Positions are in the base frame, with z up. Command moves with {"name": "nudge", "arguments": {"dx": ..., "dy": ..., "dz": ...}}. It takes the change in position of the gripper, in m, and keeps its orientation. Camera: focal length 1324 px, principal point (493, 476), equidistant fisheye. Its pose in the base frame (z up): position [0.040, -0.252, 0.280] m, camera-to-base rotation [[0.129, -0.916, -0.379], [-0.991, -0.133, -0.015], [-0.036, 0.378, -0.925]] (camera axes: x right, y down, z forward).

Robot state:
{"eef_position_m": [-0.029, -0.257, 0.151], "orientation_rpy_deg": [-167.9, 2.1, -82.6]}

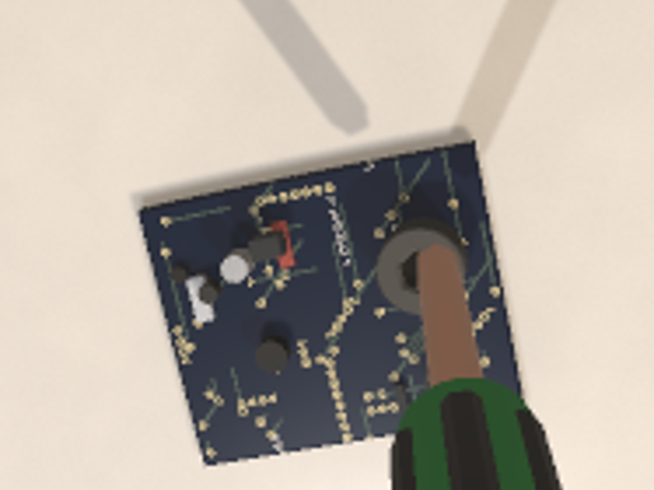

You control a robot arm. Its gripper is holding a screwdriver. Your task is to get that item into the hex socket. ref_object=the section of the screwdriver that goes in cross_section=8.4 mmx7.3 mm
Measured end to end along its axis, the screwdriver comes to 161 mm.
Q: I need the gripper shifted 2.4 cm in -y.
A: {"name": "nudge", "arguments": {"dx": 0.000, "dy": -0.024, "dz": 0.000}}

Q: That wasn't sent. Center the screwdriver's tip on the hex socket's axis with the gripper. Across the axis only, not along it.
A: {"name": "nudge", "arguments": {"dx": -0.005, "dy": 0.004, "dz": 0.000}}
